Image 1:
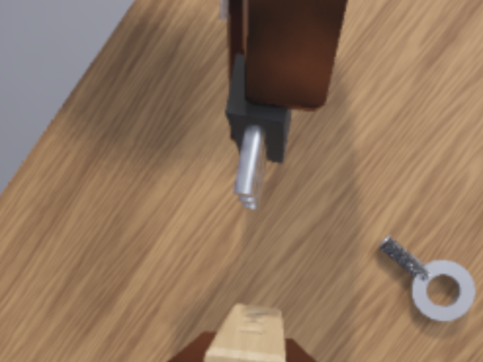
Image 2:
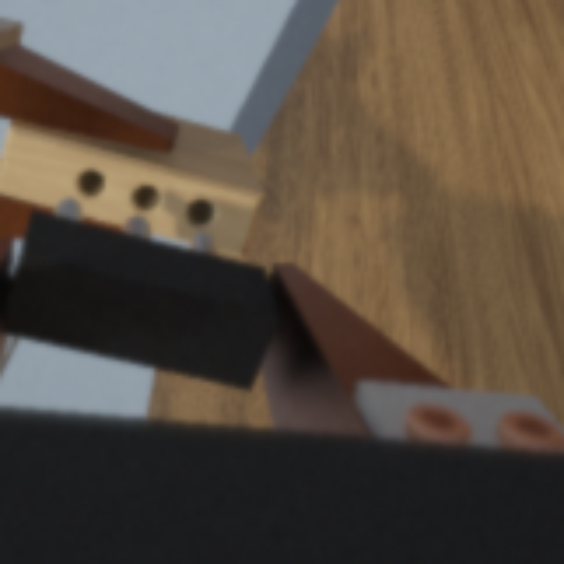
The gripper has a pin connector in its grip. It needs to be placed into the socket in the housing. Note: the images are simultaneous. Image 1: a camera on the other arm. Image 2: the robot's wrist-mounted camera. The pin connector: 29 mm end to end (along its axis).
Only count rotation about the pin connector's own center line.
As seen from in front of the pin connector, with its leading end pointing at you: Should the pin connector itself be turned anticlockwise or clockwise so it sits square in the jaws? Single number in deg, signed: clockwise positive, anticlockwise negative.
11.1
